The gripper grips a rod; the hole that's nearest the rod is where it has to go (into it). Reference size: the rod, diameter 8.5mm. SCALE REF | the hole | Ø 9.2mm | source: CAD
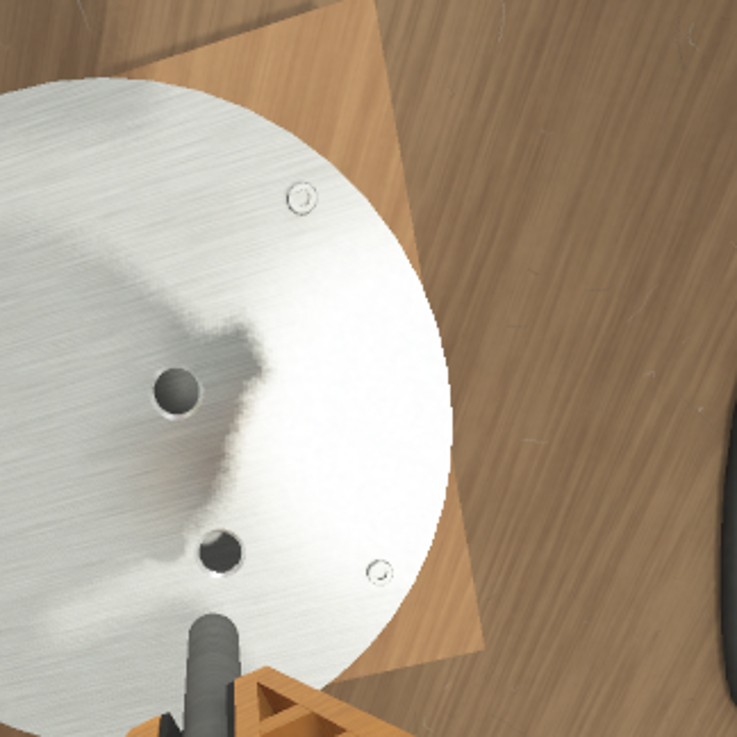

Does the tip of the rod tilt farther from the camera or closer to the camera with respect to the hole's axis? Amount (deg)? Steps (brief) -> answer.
If it were straight, the rod would be seen about 22° from end-on
It's seen about 22° from end-on
Its rear end leans 22 - 22 = 0°
Answer: 0°

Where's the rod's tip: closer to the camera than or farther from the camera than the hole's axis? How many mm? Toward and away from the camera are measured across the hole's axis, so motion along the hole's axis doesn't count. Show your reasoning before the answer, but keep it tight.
Tip at [213, 636], hole at [220, 553]
Gap along the axis ≈ 41.1 mm
Pushed straight in, it lands at [219, 563]
Its miss has a component of 9.5 px farther from the camera
Scale that way ≈ 4.48 px/mm
Offset = 9.5 / 4.48 = 2.1 mm
Answer: Farther, 2.1 mm
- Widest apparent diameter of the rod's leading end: 50 px
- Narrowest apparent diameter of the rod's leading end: 46 px
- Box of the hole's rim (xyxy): [198, 533, 241, 574]
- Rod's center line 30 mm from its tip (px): [214, 720]
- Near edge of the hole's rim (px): [221, 533]
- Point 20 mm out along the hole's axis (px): [217, 584]
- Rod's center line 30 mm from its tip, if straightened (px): [206, 720]
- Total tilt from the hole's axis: 2°
